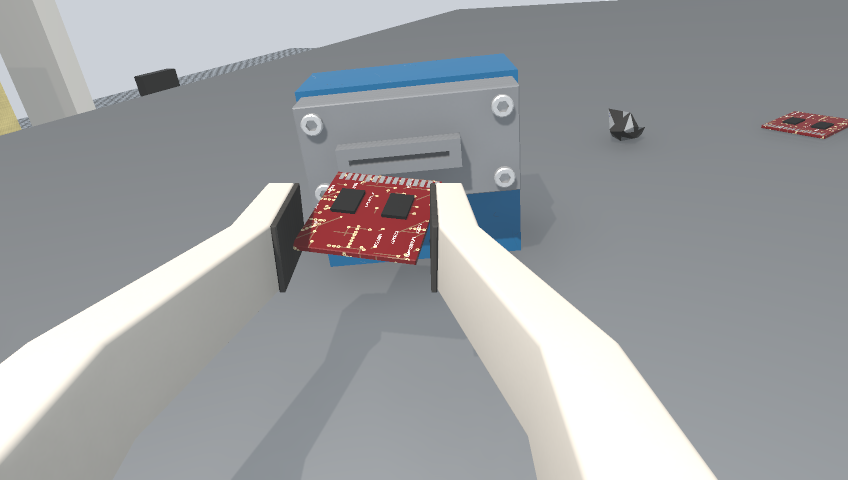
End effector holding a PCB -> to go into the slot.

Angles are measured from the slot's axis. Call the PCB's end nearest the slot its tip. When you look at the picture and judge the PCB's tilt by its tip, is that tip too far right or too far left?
The tip is too far right.
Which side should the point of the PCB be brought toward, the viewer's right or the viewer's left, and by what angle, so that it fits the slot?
The viewer's left, 10°
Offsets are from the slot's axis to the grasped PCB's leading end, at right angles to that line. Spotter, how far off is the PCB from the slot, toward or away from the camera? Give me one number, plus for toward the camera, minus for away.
-2.0 mm
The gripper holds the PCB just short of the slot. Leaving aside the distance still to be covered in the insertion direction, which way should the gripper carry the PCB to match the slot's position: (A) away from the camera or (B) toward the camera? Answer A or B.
B
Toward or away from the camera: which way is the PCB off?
Away from the camera
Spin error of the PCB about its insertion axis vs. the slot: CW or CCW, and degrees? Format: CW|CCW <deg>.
CW 6
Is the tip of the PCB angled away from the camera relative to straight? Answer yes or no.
no
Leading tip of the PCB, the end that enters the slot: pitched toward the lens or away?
Toward the lens
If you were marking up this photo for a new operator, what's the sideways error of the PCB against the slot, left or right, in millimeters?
Left, 2.1 mm
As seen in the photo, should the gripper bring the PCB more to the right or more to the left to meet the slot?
It should bring it more to the right.
